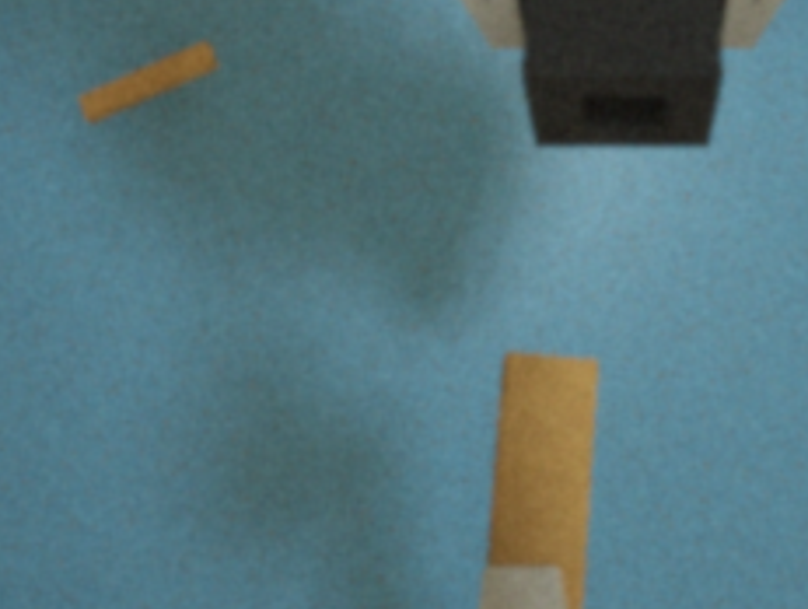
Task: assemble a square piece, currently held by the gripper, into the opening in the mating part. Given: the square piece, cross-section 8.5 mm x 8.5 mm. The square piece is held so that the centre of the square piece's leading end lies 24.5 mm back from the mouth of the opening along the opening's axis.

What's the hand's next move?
Swing the square piece's back end 3° to the right, pivoting on its tip. Twist it 9° anticlockwise, as seen from its back end. Move the square piece 6.8 mm to the right and 1.3 mm nearer to the camera. Then slide it straight in.
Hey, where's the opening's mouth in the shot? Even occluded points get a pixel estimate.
[622, 115]
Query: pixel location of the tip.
[548, 361]
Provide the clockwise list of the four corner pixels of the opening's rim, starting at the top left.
[577, 98], [667, 98], [664, 130], [580, 130]
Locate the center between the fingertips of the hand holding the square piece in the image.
[528, 566]
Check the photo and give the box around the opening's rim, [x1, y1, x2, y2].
[577, 98, 667, 130]
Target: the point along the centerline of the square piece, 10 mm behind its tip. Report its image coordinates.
[541, 467]
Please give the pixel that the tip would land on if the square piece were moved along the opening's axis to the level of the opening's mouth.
[554, 119]
